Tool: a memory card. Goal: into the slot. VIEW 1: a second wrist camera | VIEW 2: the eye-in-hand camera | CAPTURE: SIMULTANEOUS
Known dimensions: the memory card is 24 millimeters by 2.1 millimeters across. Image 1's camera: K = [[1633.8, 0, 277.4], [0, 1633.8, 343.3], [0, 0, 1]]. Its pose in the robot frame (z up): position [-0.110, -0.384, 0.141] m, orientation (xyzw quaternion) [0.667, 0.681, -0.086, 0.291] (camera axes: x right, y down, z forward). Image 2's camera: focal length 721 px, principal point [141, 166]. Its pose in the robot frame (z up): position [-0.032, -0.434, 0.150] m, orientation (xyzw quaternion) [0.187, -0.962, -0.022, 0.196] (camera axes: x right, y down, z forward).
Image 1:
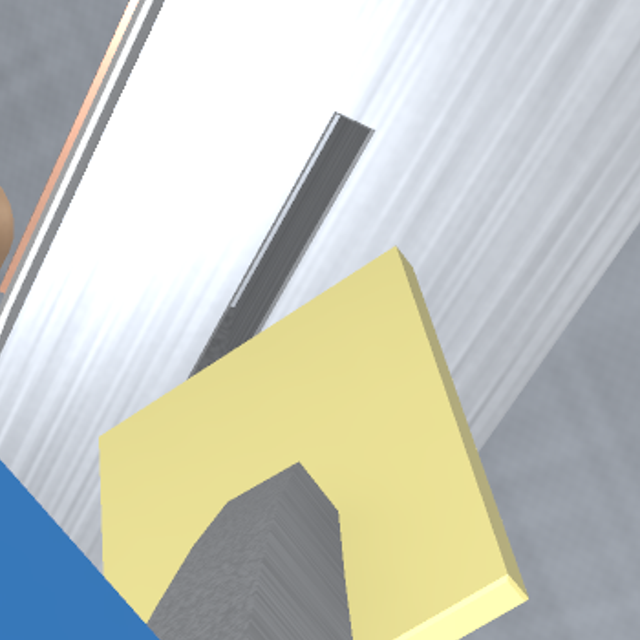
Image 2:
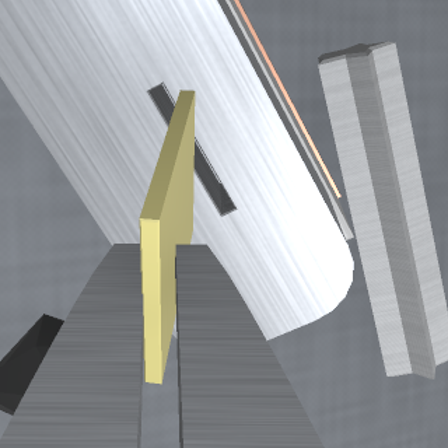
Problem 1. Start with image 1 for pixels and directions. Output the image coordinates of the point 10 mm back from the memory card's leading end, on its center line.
[268, 442]
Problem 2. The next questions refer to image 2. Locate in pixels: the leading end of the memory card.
[187, 163]
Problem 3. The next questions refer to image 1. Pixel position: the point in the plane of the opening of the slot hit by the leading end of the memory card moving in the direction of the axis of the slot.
[262, 284]
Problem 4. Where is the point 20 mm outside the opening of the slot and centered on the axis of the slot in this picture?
[251, 433]
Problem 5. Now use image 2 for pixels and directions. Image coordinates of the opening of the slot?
[193, 151]
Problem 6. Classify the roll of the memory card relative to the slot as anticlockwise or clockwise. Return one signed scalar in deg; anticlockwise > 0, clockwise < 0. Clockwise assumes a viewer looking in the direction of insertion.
-30
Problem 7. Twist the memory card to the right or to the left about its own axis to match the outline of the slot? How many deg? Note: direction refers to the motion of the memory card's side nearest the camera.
30° left
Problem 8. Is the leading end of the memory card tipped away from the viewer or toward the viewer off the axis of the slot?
Toward
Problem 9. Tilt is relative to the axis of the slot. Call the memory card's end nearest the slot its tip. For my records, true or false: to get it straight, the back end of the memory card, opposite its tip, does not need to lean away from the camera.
True
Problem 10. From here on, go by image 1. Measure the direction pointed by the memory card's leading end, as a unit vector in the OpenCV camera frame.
[-0.11, -0.55, 0.83]
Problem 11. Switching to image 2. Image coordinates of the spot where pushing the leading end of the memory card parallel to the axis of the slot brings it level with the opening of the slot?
[188, 142]
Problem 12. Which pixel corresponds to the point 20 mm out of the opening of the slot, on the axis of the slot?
[192, 206]
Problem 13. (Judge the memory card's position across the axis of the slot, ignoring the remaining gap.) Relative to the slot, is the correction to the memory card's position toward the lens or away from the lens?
Away from the lens
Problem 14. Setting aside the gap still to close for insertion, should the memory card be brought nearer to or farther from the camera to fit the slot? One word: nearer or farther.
farther
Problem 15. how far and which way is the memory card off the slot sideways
0.9 mm left
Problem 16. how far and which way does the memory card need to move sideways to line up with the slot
0.9 mm right
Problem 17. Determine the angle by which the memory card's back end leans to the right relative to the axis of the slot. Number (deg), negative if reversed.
-6
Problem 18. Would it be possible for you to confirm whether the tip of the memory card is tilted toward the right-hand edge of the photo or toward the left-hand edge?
It is tilted toward the right-hand edge.
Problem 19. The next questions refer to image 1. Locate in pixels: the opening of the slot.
[274, 265]
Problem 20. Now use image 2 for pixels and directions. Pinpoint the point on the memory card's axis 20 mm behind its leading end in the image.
[167, 243]
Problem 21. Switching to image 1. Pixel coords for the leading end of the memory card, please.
[252, 352]
